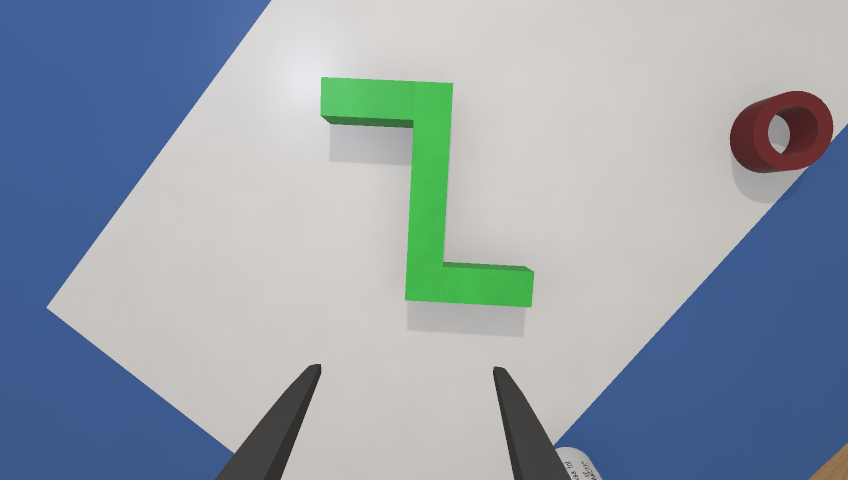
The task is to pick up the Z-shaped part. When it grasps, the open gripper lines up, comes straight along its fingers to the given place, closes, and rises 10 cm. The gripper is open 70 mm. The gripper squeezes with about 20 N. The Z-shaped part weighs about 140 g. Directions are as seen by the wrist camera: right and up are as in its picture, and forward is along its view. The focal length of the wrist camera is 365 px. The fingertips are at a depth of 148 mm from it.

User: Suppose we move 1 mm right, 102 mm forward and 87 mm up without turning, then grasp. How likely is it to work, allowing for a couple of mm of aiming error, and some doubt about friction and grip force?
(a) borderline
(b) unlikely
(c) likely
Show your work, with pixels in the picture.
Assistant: Open fingertips: (363, 188) and (465, 189)
Their height above the table: 15 mm
Way in: clear.
The fingers overlap it by 10 mm from their tips.
Width at the pads: 24 mm
Once gripped, the pads press on it head-on.
Weight: about 140 g
Center of mass: (428, 195)
The pads can hold that.
Answer: c

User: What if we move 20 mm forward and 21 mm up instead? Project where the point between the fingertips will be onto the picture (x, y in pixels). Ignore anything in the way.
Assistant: (408, 307)

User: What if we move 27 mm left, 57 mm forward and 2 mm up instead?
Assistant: (363, 329)

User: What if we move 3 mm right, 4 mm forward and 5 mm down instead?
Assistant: (414, 377)
